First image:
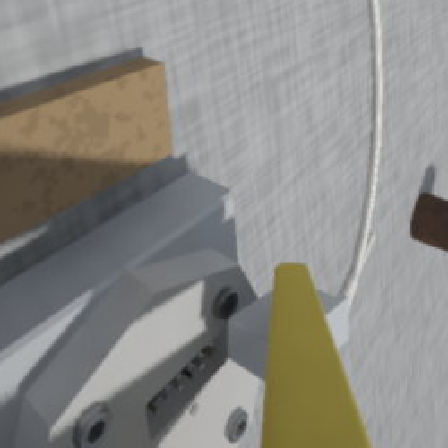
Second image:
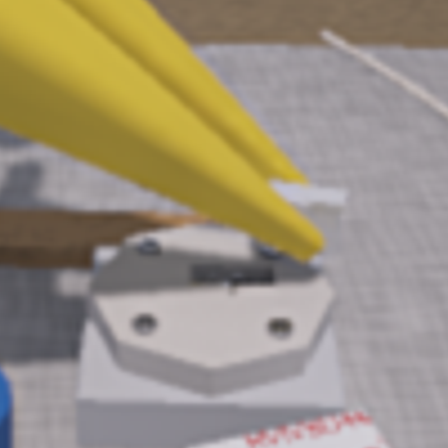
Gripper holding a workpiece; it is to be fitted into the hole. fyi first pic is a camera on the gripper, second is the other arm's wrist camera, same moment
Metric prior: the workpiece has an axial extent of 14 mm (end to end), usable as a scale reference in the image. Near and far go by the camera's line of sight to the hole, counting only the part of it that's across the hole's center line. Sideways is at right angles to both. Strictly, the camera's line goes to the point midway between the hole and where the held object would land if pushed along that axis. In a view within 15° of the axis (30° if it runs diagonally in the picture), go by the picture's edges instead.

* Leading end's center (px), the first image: (262,315)
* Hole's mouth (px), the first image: (190,380)
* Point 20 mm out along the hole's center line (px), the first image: (268,447)
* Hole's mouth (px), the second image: (232,275)
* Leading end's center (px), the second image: (296,244)
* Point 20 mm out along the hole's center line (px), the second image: (236,206)
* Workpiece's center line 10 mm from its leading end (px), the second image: (299,208)
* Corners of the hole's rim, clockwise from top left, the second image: (189,264), (273,266), (275,287), (189,284)
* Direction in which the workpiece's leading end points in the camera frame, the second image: [0.05, 0.84, 0.55]
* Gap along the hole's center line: 5.7 mm
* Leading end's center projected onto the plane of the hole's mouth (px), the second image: (294,263)
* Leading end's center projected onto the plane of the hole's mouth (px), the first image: (242,302)
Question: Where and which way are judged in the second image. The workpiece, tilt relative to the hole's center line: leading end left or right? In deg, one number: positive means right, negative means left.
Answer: 0.6
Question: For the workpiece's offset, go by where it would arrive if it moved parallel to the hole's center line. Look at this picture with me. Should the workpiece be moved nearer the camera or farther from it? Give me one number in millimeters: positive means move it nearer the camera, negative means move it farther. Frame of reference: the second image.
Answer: +8.1 mm
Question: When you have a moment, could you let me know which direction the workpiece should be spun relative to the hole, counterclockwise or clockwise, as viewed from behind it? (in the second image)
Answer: Counterclockwise
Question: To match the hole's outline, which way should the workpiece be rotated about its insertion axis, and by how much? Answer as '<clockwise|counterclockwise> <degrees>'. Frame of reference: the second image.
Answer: counterclockwise 12.3
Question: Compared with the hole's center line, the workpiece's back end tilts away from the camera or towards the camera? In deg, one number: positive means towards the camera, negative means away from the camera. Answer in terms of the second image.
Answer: -6.1
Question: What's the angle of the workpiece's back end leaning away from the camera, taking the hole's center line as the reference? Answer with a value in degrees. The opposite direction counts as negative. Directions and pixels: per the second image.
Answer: 6.1
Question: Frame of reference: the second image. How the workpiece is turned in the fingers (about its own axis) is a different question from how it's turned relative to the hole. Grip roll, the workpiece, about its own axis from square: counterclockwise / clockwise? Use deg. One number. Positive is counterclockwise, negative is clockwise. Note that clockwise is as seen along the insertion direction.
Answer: -12.3
